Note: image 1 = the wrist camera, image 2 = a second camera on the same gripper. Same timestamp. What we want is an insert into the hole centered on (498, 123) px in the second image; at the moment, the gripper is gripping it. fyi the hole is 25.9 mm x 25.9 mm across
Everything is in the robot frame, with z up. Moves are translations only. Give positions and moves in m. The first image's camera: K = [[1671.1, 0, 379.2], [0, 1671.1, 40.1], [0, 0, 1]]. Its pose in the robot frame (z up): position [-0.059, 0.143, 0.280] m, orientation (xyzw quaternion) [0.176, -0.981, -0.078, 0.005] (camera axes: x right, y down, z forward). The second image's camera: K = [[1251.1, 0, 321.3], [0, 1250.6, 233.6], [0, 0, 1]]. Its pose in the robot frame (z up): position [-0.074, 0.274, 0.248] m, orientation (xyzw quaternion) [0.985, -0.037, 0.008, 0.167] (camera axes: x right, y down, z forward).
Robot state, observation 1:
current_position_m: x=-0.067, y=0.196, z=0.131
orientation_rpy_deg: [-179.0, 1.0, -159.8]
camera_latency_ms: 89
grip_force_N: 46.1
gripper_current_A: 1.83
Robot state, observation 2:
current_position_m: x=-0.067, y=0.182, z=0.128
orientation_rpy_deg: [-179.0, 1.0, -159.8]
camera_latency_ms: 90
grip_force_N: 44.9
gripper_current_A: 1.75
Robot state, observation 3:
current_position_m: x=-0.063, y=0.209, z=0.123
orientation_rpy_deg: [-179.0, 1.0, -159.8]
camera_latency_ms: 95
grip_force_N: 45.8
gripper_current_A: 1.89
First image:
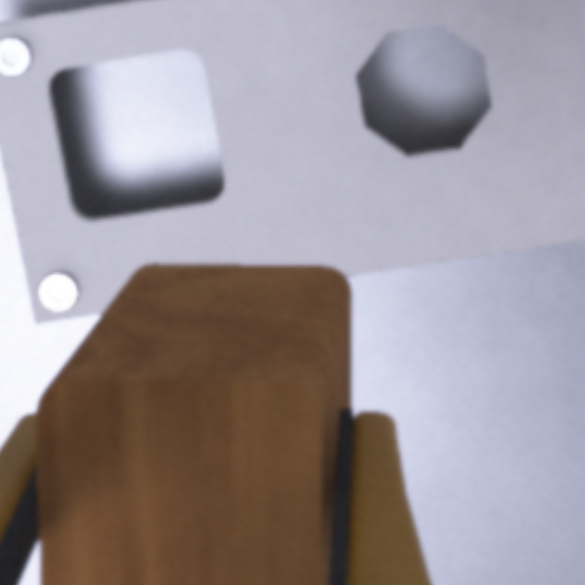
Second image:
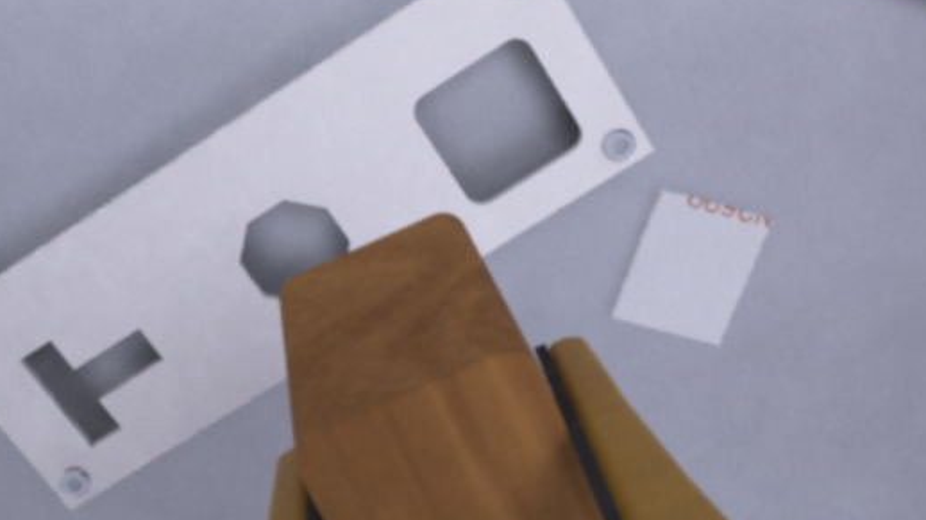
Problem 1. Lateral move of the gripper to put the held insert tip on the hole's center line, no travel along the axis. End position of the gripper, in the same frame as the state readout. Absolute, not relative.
x=-0.036, y=0.211, z=0.123

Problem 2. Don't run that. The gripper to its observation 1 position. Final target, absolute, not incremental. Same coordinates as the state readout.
x=-0.067, y=0.196, z=0.131

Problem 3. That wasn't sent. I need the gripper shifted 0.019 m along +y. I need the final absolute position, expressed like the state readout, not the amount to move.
x=-0.063, y=0.228, z=0.123
